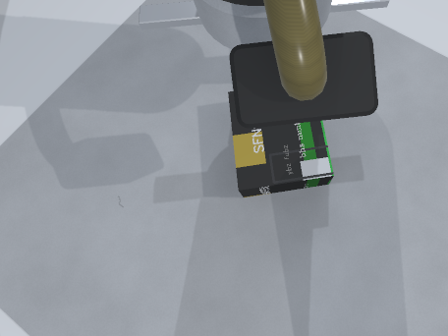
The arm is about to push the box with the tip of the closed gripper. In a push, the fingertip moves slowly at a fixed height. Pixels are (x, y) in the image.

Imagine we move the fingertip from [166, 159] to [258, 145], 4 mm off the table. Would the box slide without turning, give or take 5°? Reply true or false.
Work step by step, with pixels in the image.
In the image, it goes mostly right.
The center of mass is at [279, 138].
The push's line passes through the center of mass.
Pushing right, through the center of mass, slides it with almost no turn.
Answer: true
